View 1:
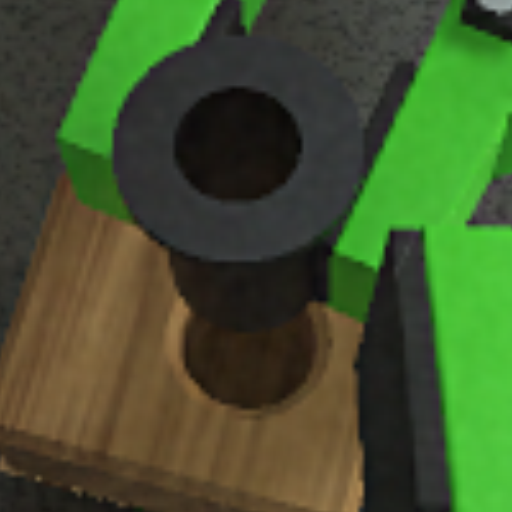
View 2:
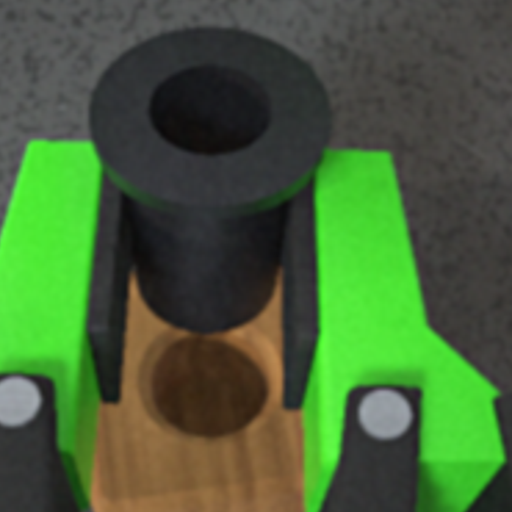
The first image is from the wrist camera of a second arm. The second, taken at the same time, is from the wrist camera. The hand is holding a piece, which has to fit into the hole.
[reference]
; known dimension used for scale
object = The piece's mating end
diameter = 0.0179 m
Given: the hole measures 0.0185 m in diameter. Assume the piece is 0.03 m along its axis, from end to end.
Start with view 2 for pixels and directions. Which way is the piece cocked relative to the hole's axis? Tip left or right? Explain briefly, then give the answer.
Tip at [206, 271]
20 mm back along its center line: [208, 169]
If it were straight, that would be at [202, 169]
The difference has a component of 6.9 px right
At about 9.38 px/mm, that's 6.9 / 9.38 = 0.7 mm
Its rear end leans asin(0.7 / 20) = 2° that way, so its tip points left
Final answer: Left
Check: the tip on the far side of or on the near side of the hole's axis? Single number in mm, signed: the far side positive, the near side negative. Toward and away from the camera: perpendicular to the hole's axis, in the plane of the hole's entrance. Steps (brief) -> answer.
View 2: tip at [206, 271], hole at [210, 377]
View 1: tip at [248, 258], hole at [248, 338]
Let g be the gap along the axis, d the offset away from view 2's camera, and s the offset to the right in view 2
s ≈ 0.2 mm
In view 2 it looks 13.1 mm out along the axis: 0.44 g + 0.9 d = 13.1
In view 1 it looks 9.2 mm out along the axis: 0.3 g - 0.89 d + 0.34 s = 9.2
Solving: g = 30.0 mm, d = -0.1 mm
Final answer: -0.1
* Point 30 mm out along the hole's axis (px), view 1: [249, 259]
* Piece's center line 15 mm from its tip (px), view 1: [243, 205]
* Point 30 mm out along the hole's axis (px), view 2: [204, 269]
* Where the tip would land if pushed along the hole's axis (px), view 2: [211, 378]
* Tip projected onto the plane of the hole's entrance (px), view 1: [247, 337]
